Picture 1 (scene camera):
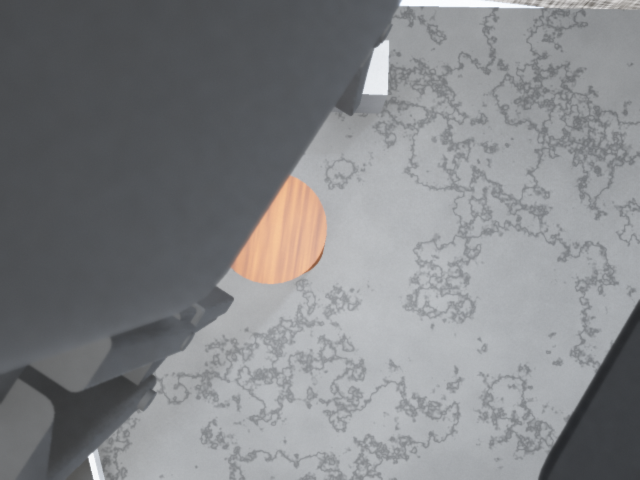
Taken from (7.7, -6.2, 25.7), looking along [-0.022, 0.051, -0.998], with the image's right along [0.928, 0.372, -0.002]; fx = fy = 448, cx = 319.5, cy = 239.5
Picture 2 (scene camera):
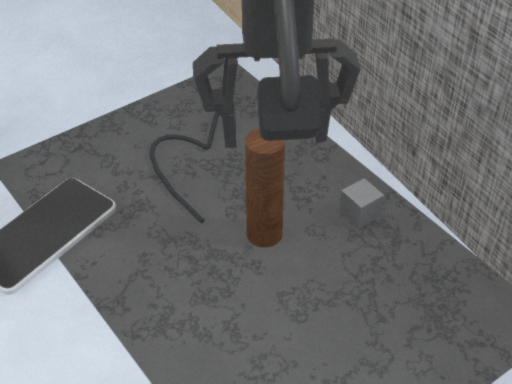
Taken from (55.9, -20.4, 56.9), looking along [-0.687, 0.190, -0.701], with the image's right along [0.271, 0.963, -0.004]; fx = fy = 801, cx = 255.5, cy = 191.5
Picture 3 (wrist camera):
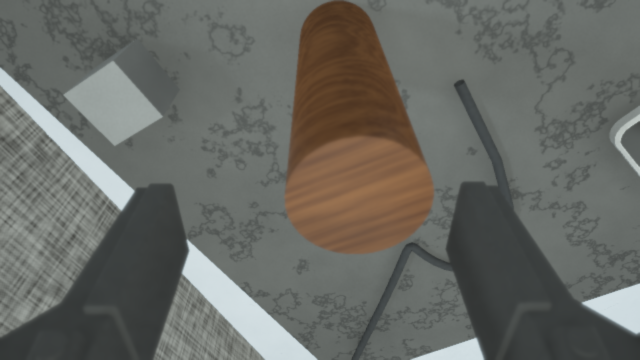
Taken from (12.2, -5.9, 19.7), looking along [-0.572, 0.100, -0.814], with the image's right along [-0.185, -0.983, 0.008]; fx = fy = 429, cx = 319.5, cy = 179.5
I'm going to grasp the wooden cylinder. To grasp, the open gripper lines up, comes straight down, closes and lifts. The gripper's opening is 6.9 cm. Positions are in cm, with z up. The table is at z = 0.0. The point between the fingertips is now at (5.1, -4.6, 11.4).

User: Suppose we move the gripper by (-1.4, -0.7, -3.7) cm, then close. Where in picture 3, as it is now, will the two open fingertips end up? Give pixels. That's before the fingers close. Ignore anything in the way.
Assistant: (243, 177) and (444, 176)

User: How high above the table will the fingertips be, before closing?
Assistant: 7.7 cm

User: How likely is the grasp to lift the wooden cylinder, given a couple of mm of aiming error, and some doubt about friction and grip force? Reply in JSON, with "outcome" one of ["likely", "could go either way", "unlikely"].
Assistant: {"outcome": "unlikely"}
